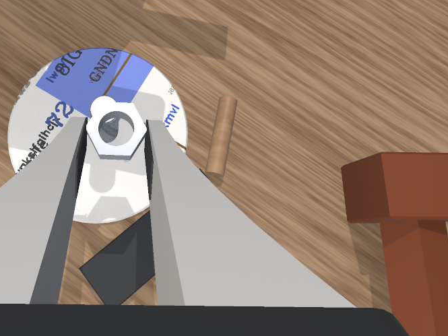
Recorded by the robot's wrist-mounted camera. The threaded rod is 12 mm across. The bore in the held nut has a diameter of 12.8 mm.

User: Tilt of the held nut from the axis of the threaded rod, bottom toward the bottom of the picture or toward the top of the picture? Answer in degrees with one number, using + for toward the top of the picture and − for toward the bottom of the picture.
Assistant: 0
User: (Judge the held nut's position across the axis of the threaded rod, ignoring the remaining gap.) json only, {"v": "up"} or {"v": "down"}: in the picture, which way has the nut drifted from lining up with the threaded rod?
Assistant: {"v": "down"}
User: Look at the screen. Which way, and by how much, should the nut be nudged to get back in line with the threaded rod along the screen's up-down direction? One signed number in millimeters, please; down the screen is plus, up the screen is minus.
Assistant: -11.9 mm
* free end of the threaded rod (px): (104, 109)
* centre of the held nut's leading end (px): (116, 134)
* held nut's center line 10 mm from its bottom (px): (116, 128)
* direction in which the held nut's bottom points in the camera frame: [-0.07, 0.32, 0.95]
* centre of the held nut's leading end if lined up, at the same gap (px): (103, 103)
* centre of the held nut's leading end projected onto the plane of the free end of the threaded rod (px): (116, 138)
